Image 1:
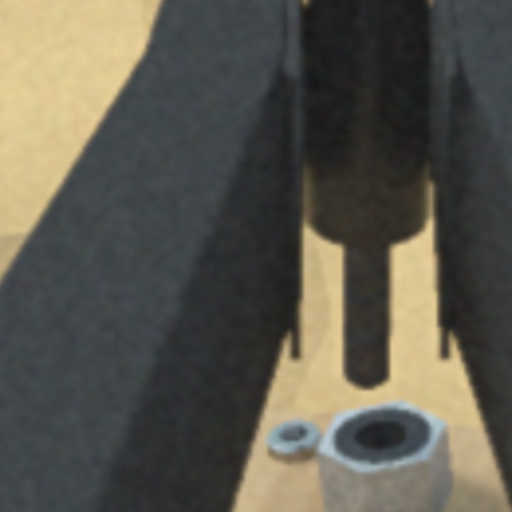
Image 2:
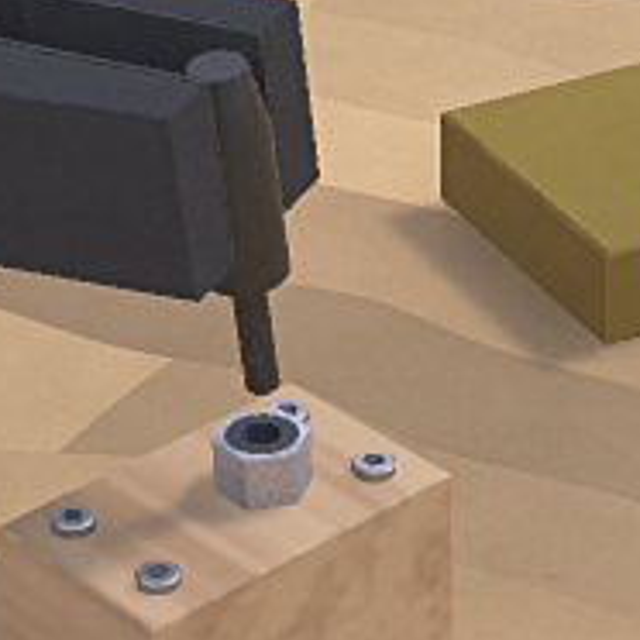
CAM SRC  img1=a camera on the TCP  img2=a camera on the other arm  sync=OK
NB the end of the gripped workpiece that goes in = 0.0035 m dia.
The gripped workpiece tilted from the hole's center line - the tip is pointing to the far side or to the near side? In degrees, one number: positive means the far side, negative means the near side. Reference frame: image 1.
3

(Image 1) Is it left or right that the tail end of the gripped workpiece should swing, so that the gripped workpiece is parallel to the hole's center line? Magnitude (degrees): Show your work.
Tip at (366, 380)
30 mm back along its center line: (367, 16)
If it were straight, that would be at (324, 11)
The difference has a component of 42.8 px right
At about 14.55 px/mm, that's 42.8 / 14.55 = 2.9 mm
Its tail end leans asin(2.9 / 30) = 6° that way, so its tip points left
Answer: left, 6°
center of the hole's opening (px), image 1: (381, 435)
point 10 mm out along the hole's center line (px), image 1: (368, 321)
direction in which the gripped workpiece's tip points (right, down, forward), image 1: [-0.02, 0.87, 0.50]
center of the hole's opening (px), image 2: (261, 434)
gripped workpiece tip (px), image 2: (263, 388)
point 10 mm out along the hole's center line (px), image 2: (258, 348)
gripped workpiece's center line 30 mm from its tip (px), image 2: (225, 131)
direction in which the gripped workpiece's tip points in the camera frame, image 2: [0.12, 0.82, 0.56]
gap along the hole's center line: 5.0 mm
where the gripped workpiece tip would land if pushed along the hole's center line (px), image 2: (264, 430)
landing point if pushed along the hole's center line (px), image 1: (373, 436)

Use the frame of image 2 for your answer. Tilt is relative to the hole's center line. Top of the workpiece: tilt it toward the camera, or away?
Away

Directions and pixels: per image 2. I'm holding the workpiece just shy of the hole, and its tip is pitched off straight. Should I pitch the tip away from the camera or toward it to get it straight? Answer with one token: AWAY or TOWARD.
TOWARD
